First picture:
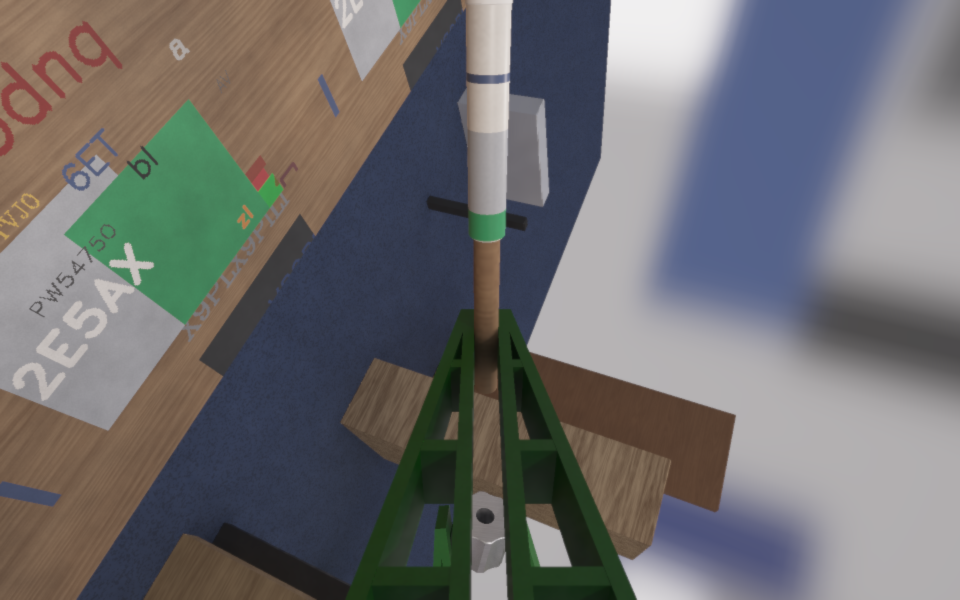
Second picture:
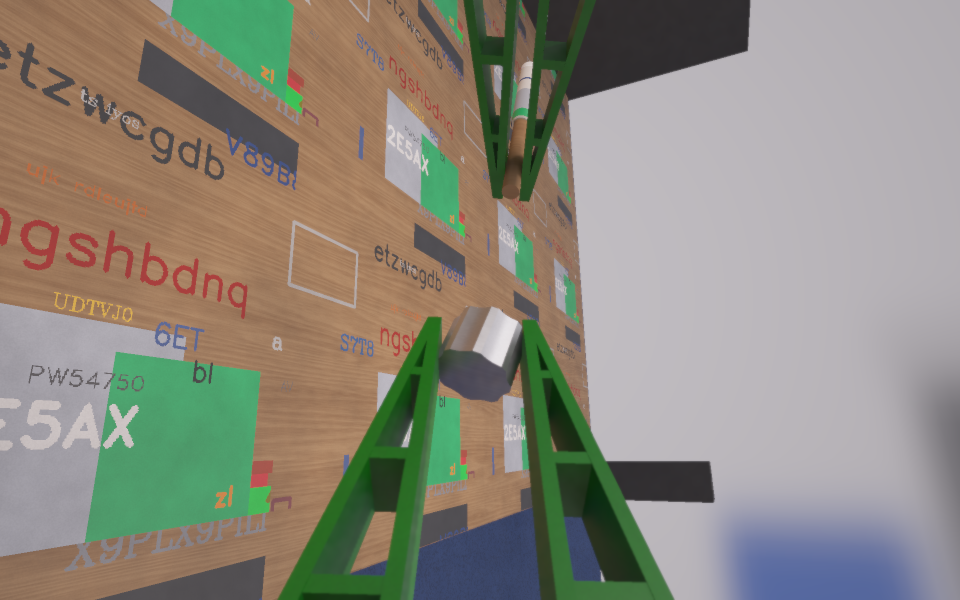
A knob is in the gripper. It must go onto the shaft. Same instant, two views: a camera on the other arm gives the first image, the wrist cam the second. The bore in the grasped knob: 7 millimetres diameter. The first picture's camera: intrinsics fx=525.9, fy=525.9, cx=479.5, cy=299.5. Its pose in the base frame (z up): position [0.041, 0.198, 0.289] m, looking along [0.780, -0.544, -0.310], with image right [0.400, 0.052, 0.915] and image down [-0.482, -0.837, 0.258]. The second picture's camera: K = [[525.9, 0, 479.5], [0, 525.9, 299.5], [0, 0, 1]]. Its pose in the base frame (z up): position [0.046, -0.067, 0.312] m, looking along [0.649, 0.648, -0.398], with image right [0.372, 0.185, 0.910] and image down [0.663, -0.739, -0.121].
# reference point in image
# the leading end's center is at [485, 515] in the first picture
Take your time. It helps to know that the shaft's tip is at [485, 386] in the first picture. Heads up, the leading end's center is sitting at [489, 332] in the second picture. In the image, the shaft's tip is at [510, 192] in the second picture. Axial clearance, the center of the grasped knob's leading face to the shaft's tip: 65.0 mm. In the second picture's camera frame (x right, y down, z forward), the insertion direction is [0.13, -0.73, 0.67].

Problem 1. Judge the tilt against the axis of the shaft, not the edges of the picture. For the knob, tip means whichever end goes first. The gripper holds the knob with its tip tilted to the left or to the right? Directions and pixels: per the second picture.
The tip is tilted to the right.
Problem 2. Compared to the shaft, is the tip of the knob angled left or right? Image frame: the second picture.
Right.
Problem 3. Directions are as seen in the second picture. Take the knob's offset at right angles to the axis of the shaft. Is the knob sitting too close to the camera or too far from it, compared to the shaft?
Too far
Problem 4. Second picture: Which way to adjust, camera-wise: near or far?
Near.
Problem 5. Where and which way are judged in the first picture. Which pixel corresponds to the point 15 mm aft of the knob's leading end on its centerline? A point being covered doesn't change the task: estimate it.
[477, 542]
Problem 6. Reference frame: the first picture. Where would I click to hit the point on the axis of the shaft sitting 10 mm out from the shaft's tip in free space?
[485, 411]
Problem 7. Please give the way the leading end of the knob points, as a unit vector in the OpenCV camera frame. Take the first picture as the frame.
[0.18, -0.86, -0.48]
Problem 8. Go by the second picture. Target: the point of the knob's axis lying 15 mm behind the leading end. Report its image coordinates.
[473, 370]
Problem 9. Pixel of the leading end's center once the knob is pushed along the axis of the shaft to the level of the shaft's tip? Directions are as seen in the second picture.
[510, 199]
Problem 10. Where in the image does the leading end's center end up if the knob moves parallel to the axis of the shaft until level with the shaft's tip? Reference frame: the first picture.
[486, 378]
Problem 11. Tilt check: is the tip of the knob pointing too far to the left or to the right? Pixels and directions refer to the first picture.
right
